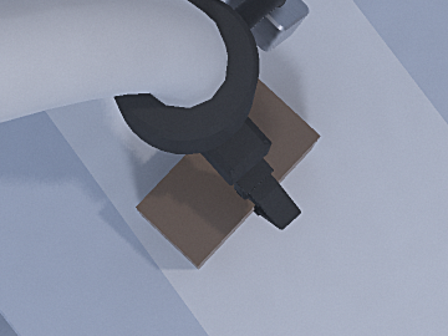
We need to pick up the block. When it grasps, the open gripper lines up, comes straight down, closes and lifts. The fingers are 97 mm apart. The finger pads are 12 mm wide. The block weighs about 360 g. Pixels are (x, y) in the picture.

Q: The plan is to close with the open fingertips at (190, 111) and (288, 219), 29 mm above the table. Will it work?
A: Yes
